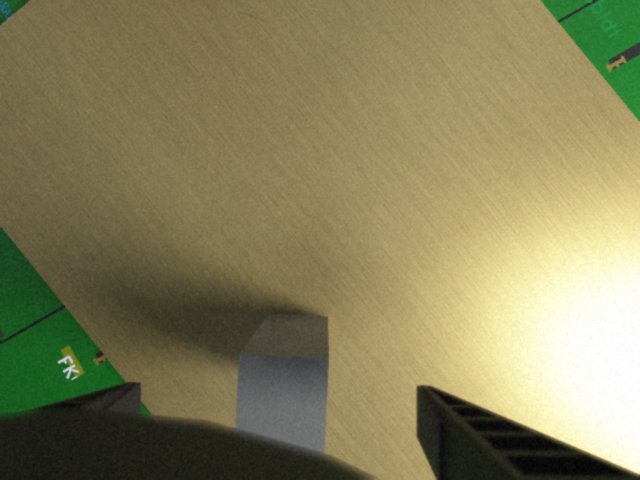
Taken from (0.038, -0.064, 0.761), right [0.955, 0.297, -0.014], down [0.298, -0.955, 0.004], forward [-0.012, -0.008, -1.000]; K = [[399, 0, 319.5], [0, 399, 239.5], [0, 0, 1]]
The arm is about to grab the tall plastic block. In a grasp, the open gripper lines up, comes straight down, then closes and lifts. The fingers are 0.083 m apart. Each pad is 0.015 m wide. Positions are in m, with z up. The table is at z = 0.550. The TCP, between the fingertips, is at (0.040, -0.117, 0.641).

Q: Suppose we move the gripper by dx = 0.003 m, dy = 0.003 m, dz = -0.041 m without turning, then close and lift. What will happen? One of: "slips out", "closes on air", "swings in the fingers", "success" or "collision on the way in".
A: success

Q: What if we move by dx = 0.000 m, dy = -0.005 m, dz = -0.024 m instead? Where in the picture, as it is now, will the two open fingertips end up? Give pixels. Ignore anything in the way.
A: (167, 391) and (397, 394)

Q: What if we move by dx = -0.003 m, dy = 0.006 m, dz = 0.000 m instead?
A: (138, 386) and (413, 389)

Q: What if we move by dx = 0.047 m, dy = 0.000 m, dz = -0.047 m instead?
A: (299, 393) and (498, 396)

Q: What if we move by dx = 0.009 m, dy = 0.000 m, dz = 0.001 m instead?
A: (168, 416) and (444, 420)

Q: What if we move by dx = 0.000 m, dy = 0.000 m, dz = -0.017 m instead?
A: (163, 386) and (404, 389)

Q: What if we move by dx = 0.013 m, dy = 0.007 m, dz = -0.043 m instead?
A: (224, 356) and (427, 358)
